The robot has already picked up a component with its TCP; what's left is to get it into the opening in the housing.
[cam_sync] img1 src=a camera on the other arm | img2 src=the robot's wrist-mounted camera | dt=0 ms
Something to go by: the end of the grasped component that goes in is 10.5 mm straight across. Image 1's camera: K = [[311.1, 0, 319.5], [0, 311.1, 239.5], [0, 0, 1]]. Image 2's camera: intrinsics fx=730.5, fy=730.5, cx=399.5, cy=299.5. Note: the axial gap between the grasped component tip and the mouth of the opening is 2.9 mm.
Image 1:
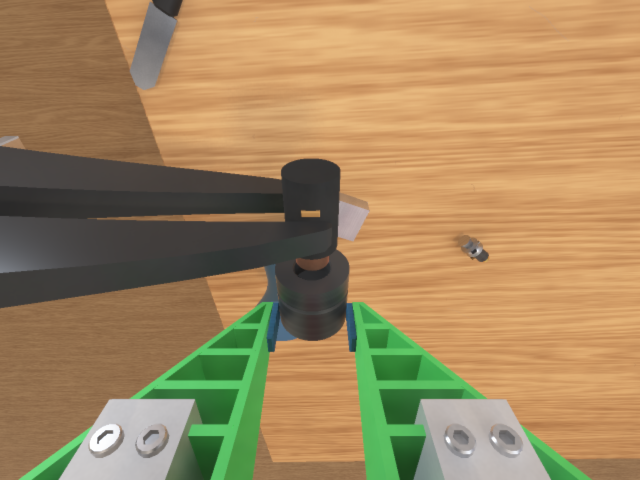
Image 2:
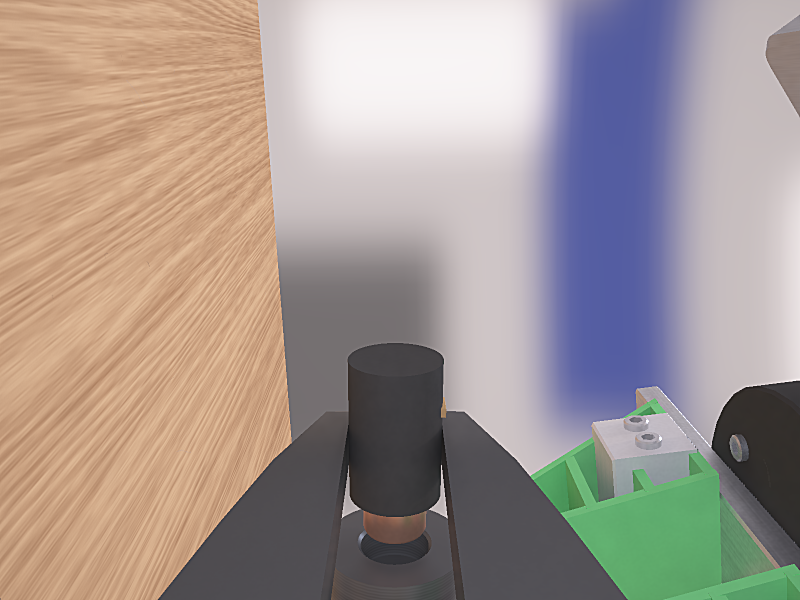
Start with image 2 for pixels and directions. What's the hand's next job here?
It's lined up and straight, so slide it straight in.
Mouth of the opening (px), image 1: (312, 266)
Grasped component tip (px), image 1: (312, 259)
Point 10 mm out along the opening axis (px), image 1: (311, 241)
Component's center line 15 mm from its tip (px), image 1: (311, 219)
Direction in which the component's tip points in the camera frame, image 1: [0.00, 0.79, 0.61]
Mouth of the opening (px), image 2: (394, 541)
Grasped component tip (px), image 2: (394, 526)
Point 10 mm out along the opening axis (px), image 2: (394, 488)
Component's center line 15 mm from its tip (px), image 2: (395, 445)
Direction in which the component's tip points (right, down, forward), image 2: [-0.01, 0.96, 0.27]
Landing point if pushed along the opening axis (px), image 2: (394, 541)
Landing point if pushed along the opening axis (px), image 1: (312, 266)
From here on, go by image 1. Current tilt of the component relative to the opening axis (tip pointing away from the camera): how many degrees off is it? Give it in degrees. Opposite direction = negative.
0
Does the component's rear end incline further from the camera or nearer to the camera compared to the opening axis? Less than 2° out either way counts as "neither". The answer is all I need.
neither
